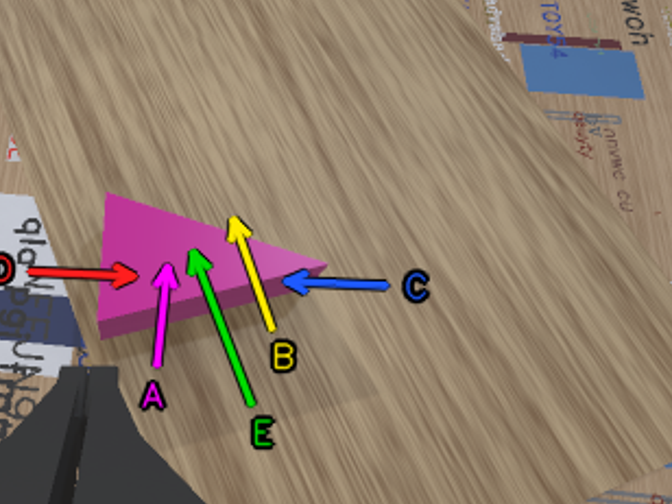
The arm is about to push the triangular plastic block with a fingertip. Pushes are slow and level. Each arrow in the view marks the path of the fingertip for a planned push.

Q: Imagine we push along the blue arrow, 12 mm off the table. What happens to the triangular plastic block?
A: It slides along with almost no turn.
